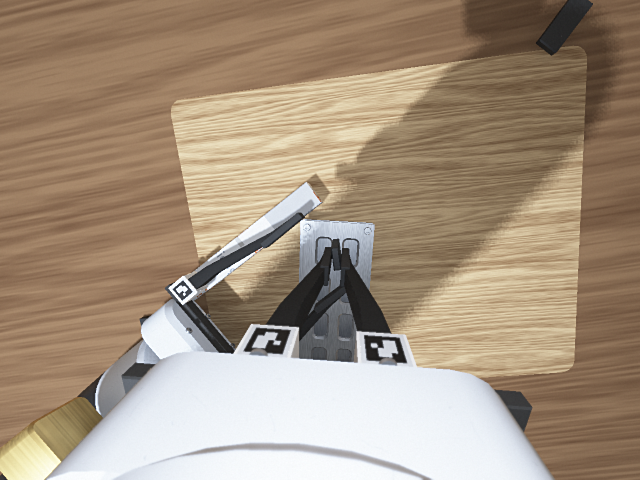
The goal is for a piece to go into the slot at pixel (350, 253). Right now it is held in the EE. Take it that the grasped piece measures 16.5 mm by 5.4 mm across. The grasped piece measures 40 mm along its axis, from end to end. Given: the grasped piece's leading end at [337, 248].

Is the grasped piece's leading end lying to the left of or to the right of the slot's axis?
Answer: left

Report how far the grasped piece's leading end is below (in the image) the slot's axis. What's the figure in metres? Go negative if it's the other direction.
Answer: -0.0045

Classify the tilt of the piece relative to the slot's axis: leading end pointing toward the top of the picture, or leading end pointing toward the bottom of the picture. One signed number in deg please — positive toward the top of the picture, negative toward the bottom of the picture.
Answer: 0

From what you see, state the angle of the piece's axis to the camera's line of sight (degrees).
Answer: 11 degrees

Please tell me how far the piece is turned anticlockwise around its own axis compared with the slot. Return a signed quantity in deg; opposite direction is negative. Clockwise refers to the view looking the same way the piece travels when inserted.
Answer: 11

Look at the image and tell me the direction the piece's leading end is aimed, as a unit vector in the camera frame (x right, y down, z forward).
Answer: [0.04, -0.16, 0.99]

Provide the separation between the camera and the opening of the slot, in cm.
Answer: 22.1 cm

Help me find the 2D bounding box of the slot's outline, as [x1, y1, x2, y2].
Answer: [342, 239, 357, 266]

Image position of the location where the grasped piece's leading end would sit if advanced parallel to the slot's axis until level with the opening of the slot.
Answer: [337, 248]
